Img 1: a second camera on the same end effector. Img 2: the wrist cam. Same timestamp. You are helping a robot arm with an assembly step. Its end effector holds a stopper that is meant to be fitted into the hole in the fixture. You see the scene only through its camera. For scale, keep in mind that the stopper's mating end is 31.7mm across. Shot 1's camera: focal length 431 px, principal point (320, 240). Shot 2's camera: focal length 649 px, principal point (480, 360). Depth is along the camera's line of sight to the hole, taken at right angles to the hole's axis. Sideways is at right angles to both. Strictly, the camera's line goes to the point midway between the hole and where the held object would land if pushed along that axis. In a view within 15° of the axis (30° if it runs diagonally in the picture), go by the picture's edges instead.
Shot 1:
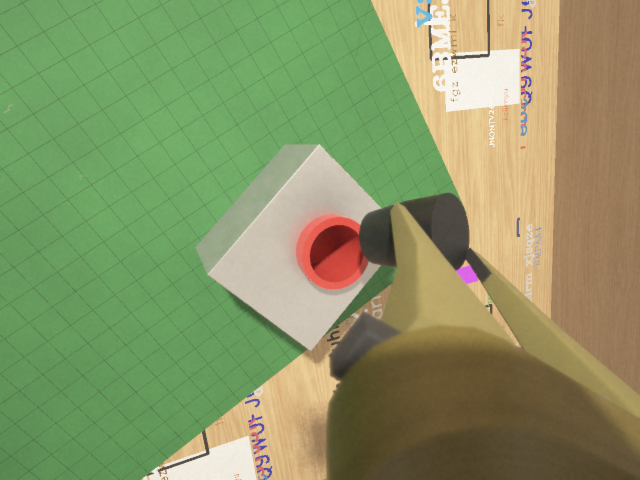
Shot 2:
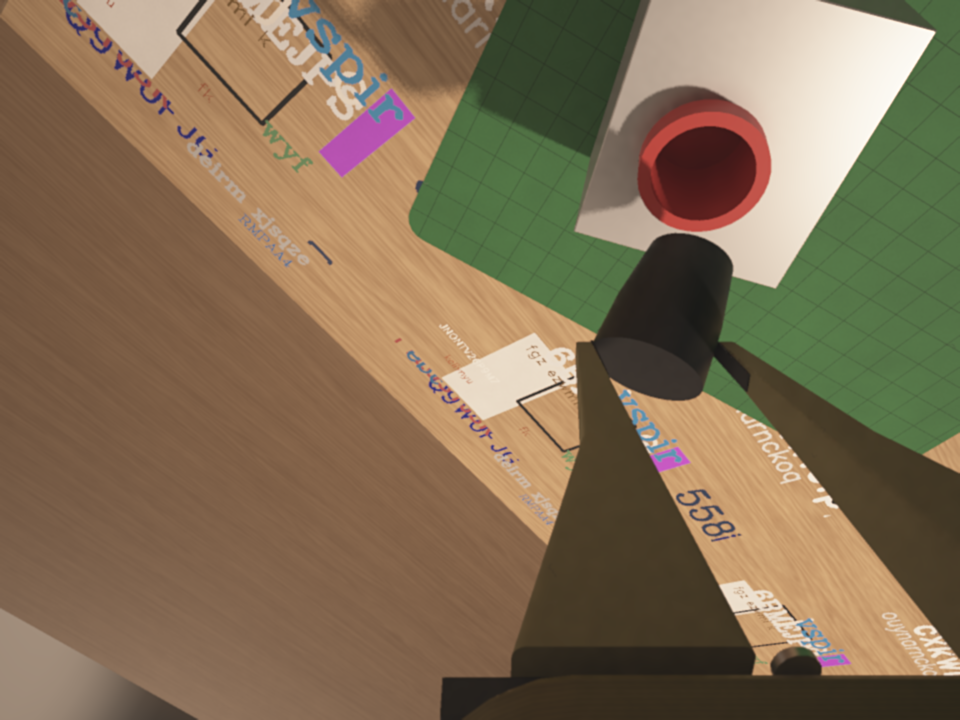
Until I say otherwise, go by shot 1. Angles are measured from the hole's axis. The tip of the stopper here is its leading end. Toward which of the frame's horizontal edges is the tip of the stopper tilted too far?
Toward the bottom edge
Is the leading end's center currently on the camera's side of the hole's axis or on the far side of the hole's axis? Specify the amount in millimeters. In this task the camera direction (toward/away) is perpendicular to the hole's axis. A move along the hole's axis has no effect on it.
Far side, 2.2 mm
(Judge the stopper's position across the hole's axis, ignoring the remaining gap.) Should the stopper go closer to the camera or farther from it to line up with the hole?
Closer
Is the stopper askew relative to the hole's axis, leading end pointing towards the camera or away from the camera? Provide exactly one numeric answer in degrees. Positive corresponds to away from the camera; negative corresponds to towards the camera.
-18
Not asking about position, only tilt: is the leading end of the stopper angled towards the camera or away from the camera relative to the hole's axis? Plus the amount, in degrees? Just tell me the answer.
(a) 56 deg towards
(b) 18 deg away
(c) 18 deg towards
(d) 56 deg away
c
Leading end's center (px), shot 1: (375, 237)
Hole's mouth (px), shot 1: (337, 253)
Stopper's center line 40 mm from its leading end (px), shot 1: (451, 231)
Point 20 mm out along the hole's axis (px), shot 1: (353, 263)
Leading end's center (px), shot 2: (690, 261)
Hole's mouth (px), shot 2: (702, 175)
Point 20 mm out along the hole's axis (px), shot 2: (704, 205)
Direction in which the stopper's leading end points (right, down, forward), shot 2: [0.44, -0.83, 0.34]
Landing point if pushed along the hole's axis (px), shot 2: (688, 221)
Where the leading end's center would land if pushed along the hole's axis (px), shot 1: (353, 228)
